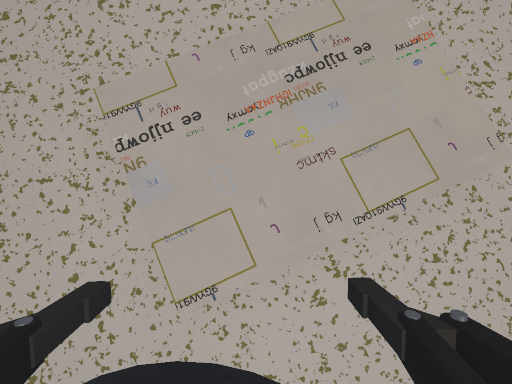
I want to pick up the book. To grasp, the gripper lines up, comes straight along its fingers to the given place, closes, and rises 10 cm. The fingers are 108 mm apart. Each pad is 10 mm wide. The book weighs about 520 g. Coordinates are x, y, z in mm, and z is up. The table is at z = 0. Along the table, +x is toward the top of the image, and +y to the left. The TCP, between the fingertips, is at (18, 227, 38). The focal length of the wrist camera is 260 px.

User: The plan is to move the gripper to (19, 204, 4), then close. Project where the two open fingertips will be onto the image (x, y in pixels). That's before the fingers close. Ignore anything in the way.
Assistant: (180, 277) and (364, 275)

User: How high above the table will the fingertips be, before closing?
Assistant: 4 mm

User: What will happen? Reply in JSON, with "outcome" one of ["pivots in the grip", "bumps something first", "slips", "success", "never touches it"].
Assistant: {"outcome": "bumps something first"}

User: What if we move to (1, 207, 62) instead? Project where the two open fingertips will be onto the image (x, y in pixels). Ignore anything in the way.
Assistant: (125, 353) and (427, 347)

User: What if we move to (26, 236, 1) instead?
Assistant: (130, 265) and (310, 262)

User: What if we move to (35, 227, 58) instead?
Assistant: (87, 255) and (362, 252)

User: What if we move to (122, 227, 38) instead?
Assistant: (131, 83) and (335, 83)

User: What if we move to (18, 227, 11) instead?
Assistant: (136, 282) and (329, 279)
